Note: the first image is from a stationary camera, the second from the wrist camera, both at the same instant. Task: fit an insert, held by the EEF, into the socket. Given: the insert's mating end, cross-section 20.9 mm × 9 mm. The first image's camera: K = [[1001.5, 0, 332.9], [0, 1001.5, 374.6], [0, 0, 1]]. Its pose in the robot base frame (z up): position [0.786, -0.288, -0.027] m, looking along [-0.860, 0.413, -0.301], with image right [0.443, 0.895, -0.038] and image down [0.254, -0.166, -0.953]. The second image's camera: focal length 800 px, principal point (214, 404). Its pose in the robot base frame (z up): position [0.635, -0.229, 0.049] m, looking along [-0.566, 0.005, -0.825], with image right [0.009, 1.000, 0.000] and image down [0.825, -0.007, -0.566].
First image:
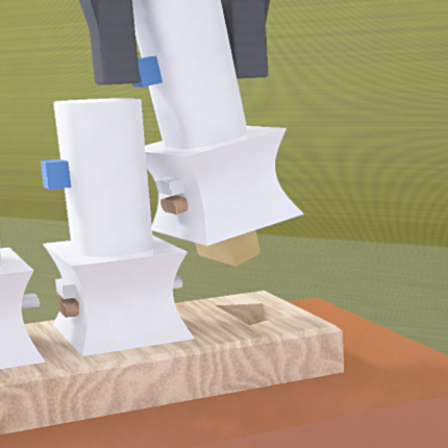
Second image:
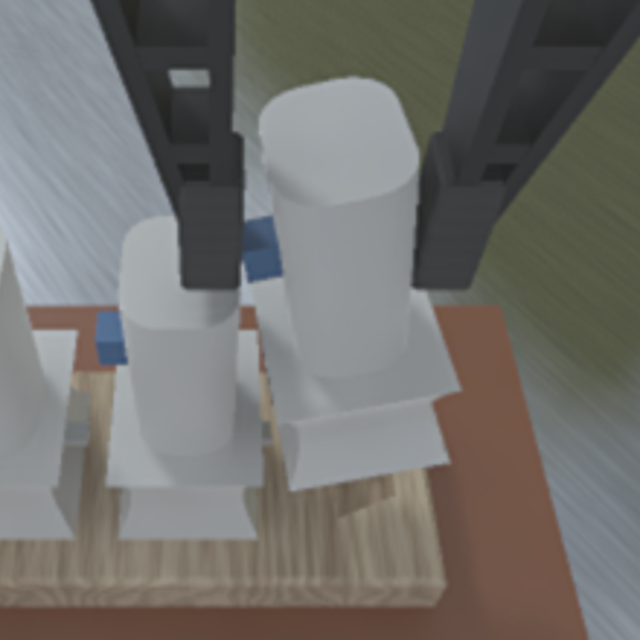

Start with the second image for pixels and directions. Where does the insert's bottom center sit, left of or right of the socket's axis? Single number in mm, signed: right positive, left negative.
-4.2
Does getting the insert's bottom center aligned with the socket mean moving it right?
Yes
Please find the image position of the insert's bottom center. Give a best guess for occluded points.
(349, 420)
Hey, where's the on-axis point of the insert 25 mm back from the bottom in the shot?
(345, 333)
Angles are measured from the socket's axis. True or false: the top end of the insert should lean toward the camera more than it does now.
False
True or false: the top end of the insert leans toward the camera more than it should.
True
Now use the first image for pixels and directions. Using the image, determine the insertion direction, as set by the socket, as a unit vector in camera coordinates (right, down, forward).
[0.04, 0.95, 0.30]
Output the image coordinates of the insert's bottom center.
(232, 255)
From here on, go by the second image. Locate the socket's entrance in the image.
(361, 461)
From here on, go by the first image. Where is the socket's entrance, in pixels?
(252, 311)
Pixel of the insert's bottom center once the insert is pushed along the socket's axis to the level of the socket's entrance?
(236, 314)
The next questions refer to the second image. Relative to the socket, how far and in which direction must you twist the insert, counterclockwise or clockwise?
Twist it 6° clockwise.
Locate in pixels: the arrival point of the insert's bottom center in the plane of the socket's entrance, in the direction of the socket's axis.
(339, 462)
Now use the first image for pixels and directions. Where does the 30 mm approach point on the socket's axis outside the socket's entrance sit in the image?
(245, 191)
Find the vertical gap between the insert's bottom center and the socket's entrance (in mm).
14.9
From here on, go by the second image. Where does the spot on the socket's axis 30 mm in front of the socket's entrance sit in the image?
(389, 368)
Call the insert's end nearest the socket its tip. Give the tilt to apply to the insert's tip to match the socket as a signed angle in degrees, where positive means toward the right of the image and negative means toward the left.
-9°
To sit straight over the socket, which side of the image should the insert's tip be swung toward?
Left
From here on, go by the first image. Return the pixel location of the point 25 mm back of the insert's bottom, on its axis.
(209, 154)
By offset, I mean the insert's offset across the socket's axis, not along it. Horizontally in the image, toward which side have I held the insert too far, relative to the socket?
The left.
